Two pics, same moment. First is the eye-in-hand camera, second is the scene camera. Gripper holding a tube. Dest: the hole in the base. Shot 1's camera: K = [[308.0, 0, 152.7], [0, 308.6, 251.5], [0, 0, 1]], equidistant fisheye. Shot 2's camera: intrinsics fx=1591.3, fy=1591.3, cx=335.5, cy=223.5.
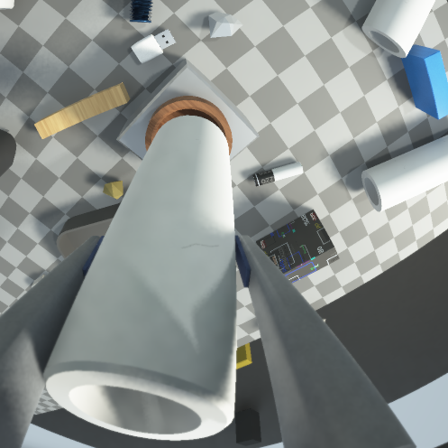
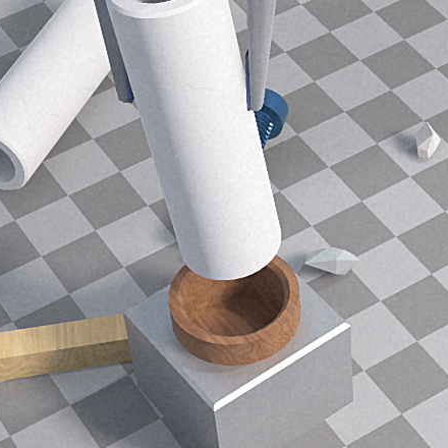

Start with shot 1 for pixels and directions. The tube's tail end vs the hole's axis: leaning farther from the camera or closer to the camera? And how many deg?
0°
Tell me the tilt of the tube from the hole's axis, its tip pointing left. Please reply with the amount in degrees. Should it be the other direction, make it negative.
-6
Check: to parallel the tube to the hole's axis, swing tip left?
Yes
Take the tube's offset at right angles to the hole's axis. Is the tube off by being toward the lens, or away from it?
Toward the lens, 4.2 mm.
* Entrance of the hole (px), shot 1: (188, 142)
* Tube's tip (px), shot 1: (190, 151)
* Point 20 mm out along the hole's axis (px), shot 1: (189, 154)
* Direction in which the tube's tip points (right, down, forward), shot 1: [0.18, -0.65, 0.74]
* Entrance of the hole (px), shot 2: (233, 293)
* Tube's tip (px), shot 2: (231, 241)
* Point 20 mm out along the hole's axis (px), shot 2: (229, 260)
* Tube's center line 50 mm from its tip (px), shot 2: (206, 150)
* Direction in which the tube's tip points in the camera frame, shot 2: [0.13, 0.68, 0.72]
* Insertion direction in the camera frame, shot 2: [0.03, 0.69, 0.73]
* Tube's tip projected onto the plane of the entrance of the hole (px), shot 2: (236, 285)
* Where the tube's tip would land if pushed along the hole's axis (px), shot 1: (189, 136)
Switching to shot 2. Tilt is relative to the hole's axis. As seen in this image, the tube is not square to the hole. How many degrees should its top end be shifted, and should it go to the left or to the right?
6 degrees, to the right
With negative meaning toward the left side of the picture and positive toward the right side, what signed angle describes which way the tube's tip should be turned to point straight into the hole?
-6°
